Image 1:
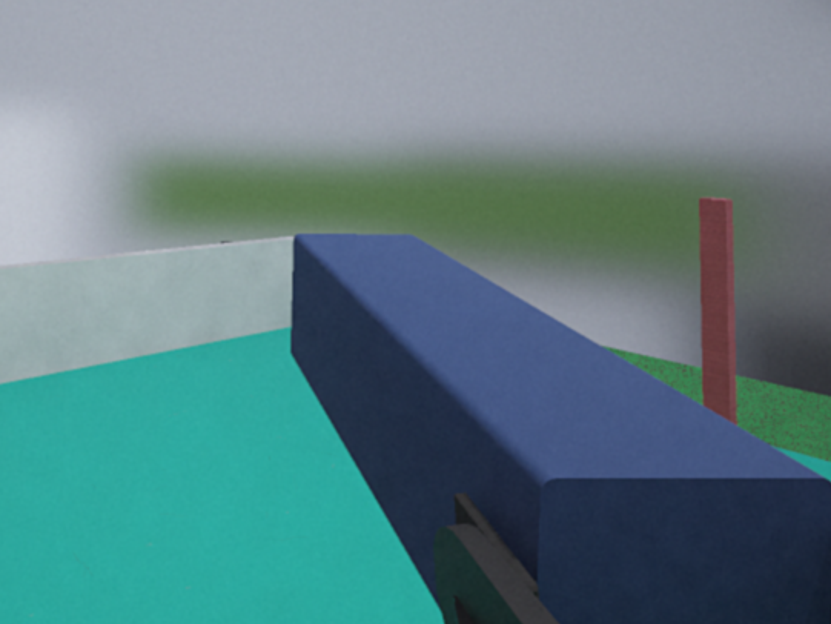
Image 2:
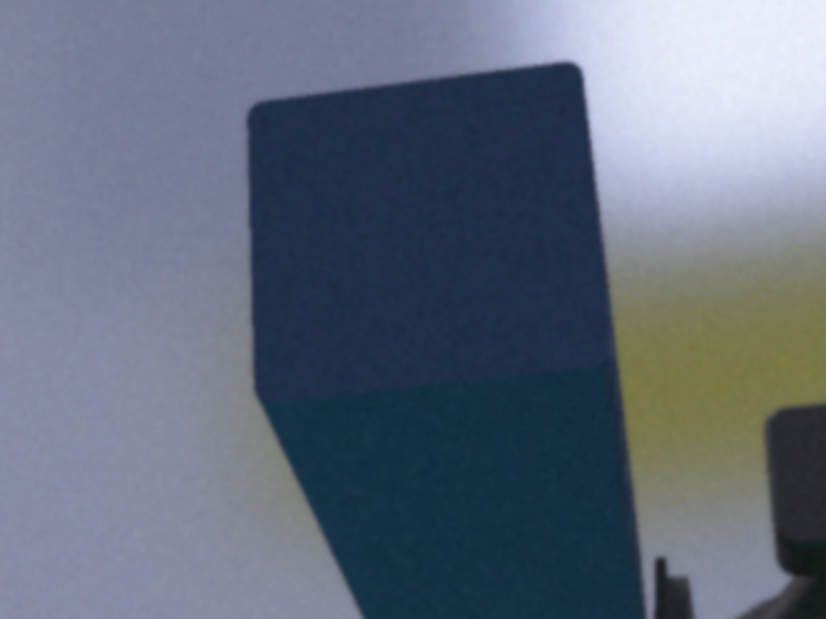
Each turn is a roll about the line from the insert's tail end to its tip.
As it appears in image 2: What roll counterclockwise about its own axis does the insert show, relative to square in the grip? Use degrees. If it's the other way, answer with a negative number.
6
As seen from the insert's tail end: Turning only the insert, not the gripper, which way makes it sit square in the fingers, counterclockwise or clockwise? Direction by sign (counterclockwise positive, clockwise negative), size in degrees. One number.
6
